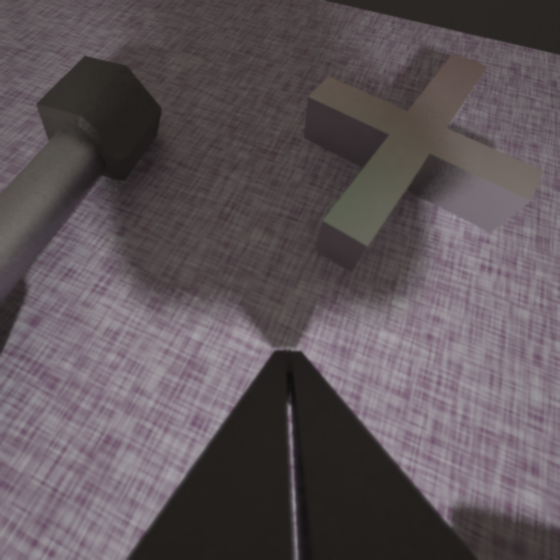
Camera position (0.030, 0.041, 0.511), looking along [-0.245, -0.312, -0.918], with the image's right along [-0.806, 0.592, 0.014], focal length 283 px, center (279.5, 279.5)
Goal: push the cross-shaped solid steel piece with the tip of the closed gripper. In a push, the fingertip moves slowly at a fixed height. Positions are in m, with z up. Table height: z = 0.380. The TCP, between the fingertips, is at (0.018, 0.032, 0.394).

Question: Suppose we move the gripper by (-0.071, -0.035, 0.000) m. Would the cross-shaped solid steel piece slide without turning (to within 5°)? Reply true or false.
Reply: true

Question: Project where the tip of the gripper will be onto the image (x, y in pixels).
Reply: (358, 220)
